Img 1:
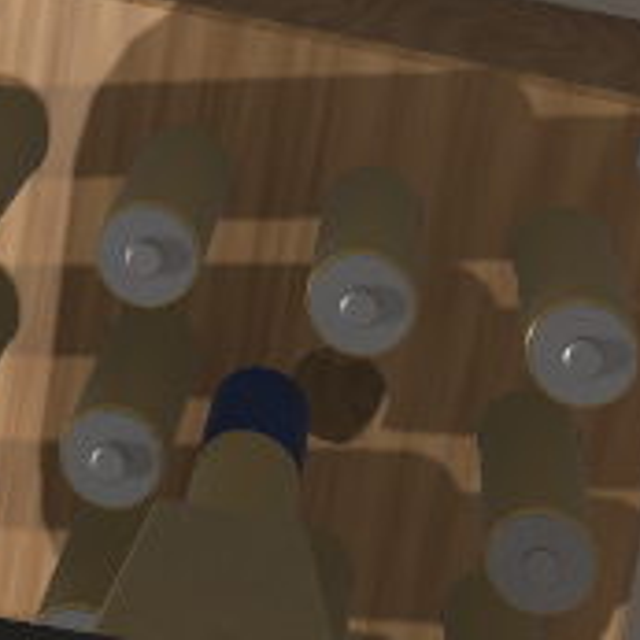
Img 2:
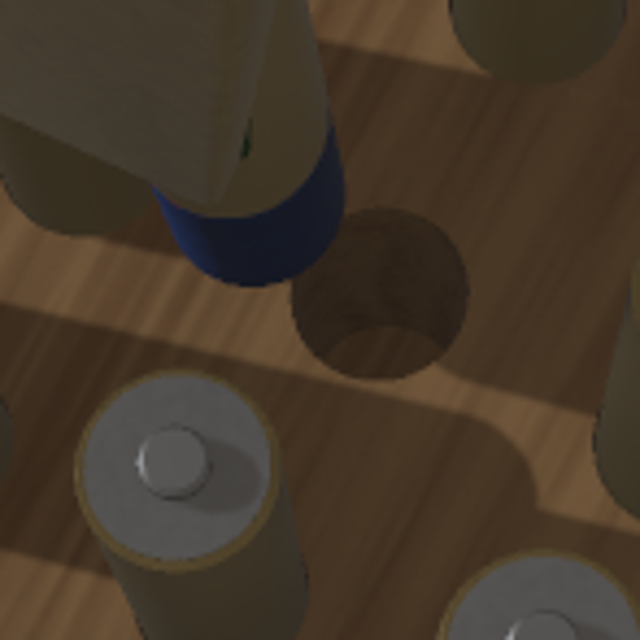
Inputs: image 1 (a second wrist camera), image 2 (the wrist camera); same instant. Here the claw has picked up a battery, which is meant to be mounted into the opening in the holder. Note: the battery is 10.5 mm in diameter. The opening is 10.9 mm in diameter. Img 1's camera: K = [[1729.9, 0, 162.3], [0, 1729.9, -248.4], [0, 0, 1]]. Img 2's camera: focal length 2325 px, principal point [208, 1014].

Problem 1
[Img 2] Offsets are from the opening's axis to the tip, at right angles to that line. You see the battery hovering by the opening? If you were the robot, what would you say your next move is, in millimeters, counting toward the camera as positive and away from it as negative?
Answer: +4.0 mm
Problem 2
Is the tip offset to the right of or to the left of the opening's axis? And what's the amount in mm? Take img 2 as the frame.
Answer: Left, 6.6 mm
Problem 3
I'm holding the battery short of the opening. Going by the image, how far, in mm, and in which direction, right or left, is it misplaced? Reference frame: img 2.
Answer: 6.6 mm, left
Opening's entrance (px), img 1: [337, 395]
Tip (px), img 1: [260, 411]
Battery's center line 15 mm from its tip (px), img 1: [243, 494]
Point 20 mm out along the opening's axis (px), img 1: [325, 487]
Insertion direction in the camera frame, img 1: [0.16, -0.08, 0.98]
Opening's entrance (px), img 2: [379, 294]
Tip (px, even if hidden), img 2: [256, 199]
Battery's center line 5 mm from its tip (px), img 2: [246, 169]
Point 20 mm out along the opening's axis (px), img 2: [371, 148]
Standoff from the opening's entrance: 6.8 mm
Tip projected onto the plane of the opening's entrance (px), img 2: [264, 246]
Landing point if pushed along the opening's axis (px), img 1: [267, 382]
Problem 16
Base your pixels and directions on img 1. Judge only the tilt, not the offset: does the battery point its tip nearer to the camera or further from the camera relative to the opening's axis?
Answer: Nearer
